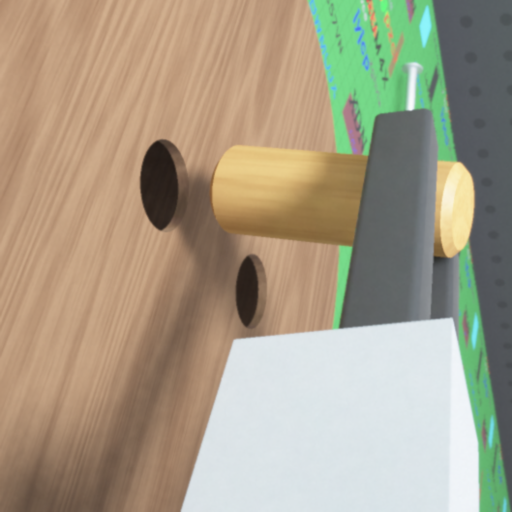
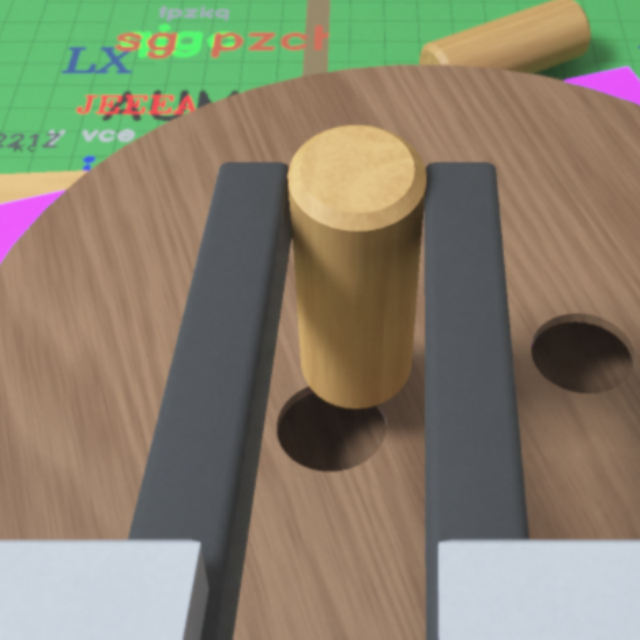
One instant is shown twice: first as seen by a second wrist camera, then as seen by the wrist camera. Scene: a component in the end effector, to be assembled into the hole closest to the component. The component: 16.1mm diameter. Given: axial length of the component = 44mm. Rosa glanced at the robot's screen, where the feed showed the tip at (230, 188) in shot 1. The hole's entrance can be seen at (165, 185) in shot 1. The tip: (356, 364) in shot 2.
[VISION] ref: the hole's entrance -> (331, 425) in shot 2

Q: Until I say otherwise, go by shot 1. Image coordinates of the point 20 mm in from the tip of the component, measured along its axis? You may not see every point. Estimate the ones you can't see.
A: (331, 198)
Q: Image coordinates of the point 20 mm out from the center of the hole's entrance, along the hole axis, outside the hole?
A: (272, 183)
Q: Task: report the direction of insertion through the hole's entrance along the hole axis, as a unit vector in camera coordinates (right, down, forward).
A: [-0.99, 0.01, 0.17]
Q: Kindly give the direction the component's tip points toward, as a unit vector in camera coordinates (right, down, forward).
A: [-0.96, -0.09, 0.26]
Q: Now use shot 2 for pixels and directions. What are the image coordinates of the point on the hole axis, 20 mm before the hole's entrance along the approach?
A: (326, 338)
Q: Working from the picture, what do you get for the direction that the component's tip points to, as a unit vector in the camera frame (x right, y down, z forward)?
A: [-0.05, 0.60, 0.80]
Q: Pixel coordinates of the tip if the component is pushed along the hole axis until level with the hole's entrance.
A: (357, 404)
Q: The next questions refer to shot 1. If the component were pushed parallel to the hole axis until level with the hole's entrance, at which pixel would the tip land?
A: (181, 189)
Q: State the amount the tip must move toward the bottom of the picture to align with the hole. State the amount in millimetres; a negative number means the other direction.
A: -0.8
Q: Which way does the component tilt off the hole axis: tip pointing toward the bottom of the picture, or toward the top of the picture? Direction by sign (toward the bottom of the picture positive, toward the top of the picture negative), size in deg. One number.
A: -6
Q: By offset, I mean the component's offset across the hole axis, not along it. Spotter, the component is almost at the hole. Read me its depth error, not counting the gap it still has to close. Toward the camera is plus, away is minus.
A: -5.3 mm
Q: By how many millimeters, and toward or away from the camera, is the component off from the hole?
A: 5.3 mm away from the camera.
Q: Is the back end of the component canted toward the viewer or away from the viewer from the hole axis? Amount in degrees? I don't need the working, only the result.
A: 6° toward
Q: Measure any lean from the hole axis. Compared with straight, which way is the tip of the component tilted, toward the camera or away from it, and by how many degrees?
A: Away from the camera, 6°
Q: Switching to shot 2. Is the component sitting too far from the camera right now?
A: Yes
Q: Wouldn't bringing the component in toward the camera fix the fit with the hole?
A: Yes
